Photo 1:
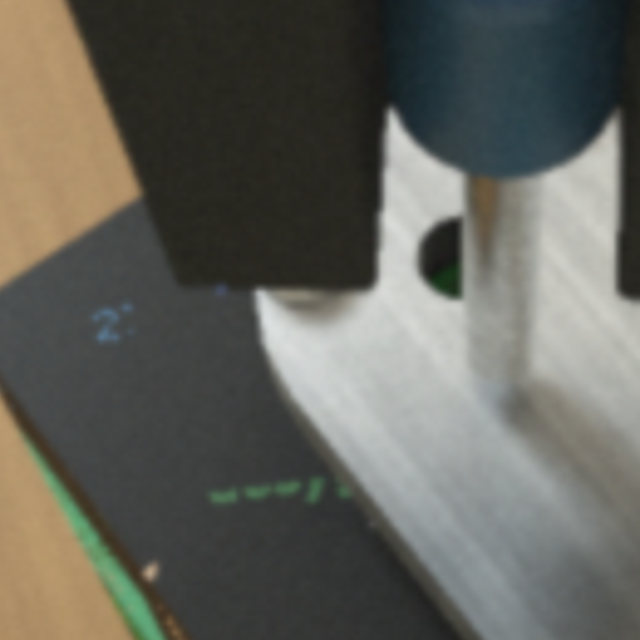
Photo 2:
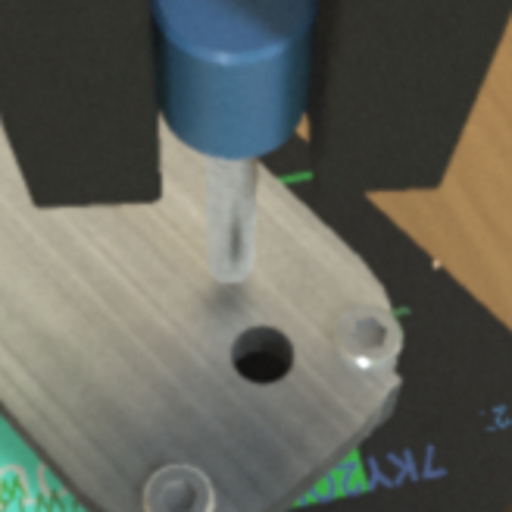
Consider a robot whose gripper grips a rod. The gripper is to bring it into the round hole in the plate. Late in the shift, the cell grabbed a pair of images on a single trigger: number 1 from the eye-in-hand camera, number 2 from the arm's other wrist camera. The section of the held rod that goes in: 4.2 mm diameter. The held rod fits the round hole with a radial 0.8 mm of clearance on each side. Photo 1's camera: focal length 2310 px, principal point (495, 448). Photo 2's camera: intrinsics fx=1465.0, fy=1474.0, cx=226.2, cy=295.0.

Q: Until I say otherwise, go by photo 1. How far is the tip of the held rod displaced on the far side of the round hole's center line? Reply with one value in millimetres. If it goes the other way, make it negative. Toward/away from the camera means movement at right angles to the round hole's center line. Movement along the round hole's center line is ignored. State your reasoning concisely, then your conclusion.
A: Photo 1: leading end at (500, 353), round hole at (463, 257)
Photo 2: leading end at (230, 264), round hole at (262, 354)
Let g be the gap along the axis, d the offset away from photo 1's camera, and s the offset to the right in photo 1
s ≈ 2.0 mm
In photo 1 it looks -5.7 mm out along the axis: 0.44 g + 0.9 d - 0.01 s = -5.7
In photo 2 it looks 7.8 mm out along the axis: 0.41 g - 0.89 d - 0.21 s = 7.8
Solving: g = 3.1 mm, d = -7.8 mm
Answer: -7.8
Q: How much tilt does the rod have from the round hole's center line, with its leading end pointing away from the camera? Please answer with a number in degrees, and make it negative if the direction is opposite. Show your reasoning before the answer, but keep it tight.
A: If it were straight, the rod would be seen about 24° from end-on
It's seen about 26° from end-on
Its rear end leans 26 - 24 = 2° away from the camera, so its leading end points towards the camera
Answer: -2
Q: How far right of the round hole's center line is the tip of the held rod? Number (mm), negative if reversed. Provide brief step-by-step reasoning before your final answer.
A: Leading end at (500, 353), round hole at (463, 257)
Gap along the axis ≈ 3.1 mm
Pushed straight in, it lands at (501, 375)
Its miss has a component of 32.6 px right
Scale that way ≈ 16.71 px/mm
Offset = 32.6 / 16.71 = 2.0 mm
Answer: +2.0
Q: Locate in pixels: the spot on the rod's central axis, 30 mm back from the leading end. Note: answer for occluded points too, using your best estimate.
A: (504, 65)
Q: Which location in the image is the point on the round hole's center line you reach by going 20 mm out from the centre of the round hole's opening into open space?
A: (453, 88)
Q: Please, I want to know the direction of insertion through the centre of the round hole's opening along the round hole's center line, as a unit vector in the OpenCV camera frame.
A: [0.01, 0.37, 0.93]
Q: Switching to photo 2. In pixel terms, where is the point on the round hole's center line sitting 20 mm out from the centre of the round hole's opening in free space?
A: (272, 249)
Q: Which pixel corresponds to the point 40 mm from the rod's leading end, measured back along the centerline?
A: (233, 3)
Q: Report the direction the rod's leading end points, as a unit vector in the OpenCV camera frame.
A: [0.00, 0.41, 0.91]
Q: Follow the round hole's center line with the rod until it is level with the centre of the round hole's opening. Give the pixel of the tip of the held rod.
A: (229, 280)
